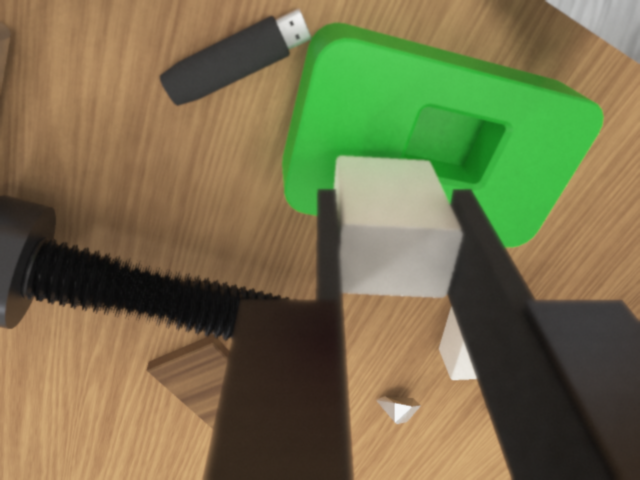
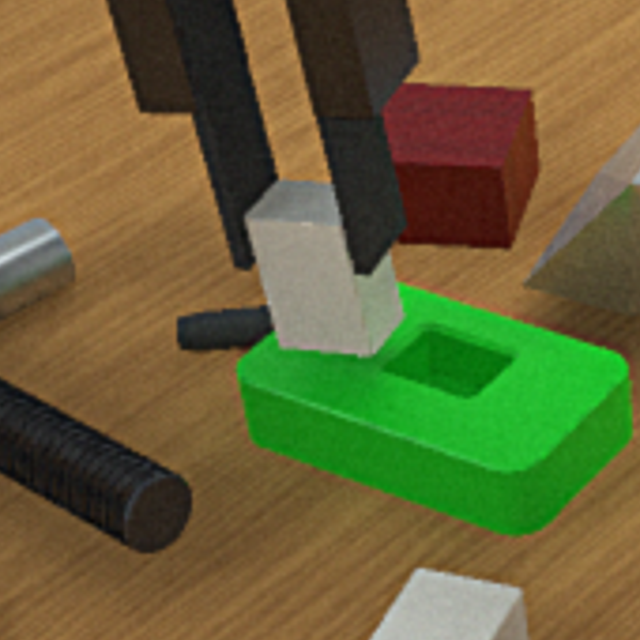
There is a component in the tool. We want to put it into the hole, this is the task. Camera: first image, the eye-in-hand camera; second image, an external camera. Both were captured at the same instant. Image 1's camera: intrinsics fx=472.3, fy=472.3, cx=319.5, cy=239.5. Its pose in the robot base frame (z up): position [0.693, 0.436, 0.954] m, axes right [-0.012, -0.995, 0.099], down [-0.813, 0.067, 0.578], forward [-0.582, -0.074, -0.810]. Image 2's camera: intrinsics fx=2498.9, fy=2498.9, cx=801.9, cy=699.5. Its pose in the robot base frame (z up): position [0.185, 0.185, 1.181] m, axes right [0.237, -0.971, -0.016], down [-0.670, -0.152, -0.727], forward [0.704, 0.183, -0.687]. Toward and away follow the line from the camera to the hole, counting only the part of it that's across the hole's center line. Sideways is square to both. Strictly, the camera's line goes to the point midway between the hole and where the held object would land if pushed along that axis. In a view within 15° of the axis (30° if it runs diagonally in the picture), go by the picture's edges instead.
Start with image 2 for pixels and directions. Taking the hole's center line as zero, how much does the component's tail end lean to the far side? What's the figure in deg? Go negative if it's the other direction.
4
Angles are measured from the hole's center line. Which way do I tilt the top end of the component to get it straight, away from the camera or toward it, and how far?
Toward the camera, 4 degrees
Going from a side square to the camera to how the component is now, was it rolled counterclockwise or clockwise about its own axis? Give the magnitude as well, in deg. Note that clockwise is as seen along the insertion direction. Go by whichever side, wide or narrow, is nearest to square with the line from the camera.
34 deg clockwise
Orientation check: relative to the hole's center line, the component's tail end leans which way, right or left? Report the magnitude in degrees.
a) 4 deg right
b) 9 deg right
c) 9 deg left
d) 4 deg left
d
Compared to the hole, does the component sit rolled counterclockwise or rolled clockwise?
Counterclockwise
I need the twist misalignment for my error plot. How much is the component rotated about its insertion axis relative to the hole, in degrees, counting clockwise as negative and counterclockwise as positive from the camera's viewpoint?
11°
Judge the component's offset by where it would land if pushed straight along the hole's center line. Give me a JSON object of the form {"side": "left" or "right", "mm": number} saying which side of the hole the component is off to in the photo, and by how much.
{"side": "left", "mm": 23.2}
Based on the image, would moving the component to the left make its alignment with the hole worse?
Yes
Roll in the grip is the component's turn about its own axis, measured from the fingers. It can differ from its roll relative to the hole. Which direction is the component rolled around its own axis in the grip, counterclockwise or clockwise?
Clockwise
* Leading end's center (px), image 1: [379, 188]
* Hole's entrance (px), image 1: [454, 149]
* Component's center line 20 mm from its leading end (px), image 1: [388, 227]
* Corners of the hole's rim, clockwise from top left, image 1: [424, 107], [510, 127], [480, 187], [399, 171]
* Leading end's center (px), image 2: [342, 331]
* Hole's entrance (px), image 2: [447, 359]
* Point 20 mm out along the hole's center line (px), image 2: [437, 288]
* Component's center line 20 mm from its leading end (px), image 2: [323, 256]
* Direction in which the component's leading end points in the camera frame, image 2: [0.10, 0.76, 0.64]
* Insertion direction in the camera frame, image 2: [0.02, 0.73, 0.69]
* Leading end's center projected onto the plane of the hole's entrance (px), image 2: [347, 362]
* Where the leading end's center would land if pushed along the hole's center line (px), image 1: [373, 173]
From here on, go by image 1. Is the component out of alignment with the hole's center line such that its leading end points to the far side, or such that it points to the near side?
Far side
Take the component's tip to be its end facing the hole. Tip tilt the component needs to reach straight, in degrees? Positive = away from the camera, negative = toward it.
-5°
